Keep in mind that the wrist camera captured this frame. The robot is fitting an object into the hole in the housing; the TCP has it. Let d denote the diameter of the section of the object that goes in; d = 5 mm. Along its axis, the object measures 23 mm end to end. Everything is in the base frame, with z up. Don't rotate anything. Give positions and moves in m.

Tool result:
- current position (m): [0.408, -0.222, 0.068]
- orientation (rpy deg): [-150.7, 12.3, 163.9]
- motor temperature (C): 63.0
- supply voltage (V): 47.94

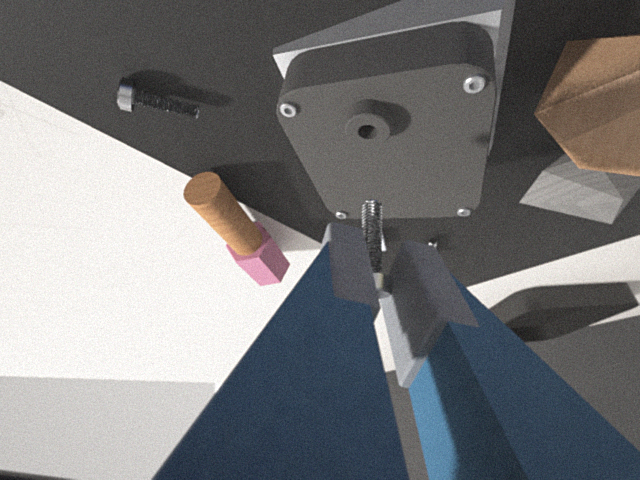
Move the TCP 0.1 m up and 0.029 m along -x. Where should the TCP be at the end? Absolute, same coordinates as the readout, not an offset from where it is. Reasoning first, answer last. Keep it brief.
Now at [0.408, -0.222, 0.068]
Move by [-0.029, 0.000, 0.100]
x: 0.408 - 0.029 = 0.379
y: -0.222 + 0.000 = -0.222
z: 0.068 + 0.100 = 0.168
=> [0.379, -0.222, 0.168]
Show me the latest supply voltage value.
47.94 V
